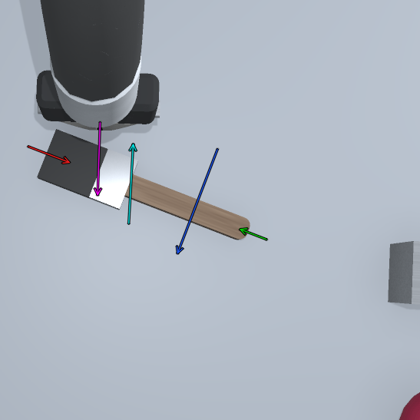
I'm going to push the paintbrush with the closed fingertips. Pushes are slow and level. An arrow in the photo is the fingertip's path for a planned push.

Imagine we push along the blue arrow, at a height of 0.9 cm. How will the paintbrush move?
It slides, and turns clockwise by about 30° (seen from above).

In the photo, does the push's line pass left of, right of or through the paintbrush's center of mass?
Right of it

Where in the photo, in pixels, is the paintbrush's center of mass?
(128, 185)

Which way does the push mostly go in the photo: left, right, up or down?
down
